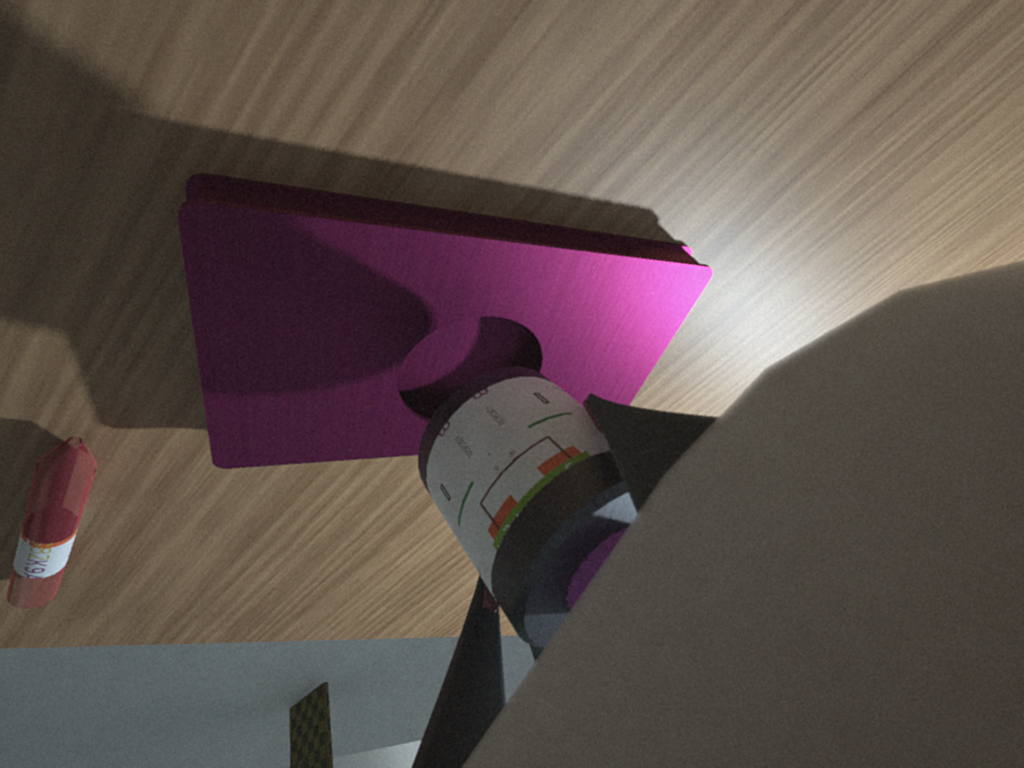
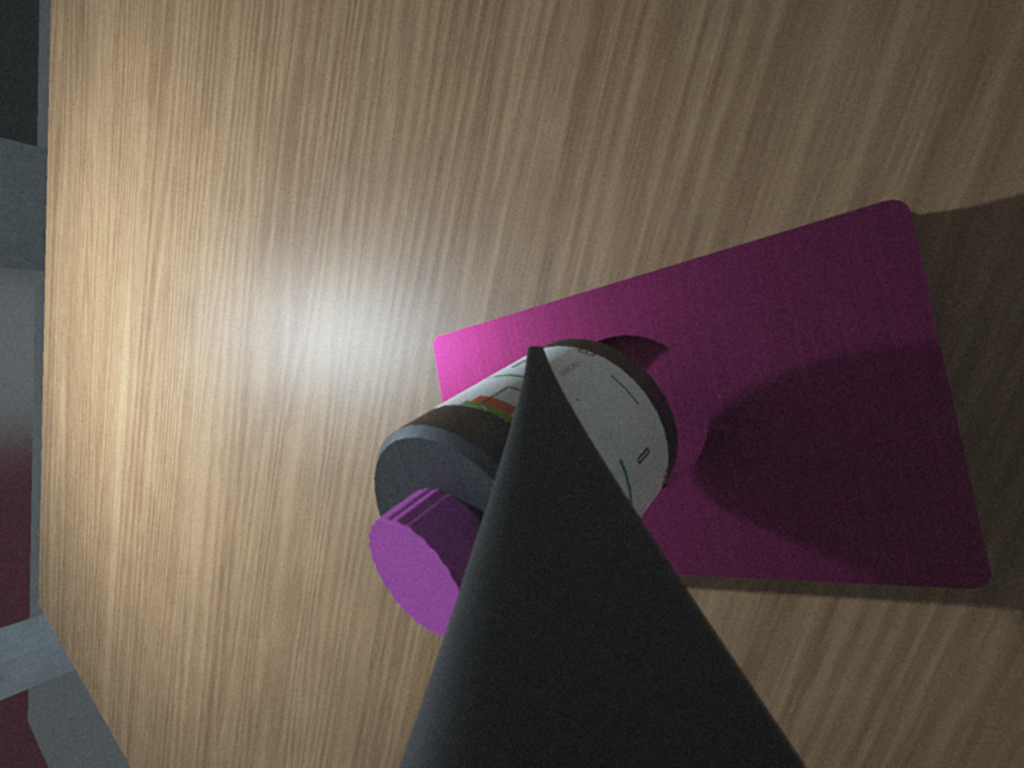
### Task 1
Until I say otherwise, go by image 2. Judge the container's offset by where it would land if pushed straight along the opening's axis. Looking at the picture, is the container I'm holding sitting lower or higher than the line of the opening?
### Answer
higher
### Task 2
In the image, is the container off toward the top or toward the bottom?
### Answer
Top
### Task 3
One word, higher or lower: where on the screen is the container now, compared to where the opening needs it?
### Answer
higher
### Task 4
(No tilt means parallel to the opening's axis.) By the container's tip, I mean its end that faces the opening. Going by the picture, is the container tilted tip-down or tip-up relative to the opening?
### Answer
tip-up
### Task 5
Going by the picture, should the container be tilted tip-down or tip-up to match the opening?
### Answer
tip-down
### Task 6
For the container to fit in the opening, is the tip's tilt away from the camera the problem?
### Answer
No
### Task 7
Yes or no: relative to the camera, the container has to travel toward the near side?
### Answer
No
